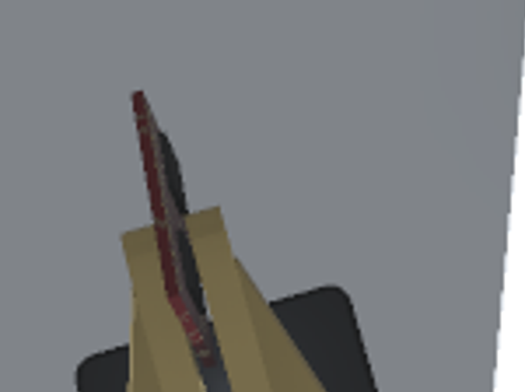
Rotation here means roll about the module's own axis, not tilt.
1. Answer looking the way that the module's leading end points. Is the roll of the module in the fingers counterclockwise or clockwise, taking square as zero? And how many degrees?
4.4° counterclockwise

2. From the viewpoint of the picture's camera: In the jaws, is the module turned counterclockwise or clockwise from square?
Clockwise

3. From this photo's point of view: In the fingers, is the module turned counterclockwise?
No
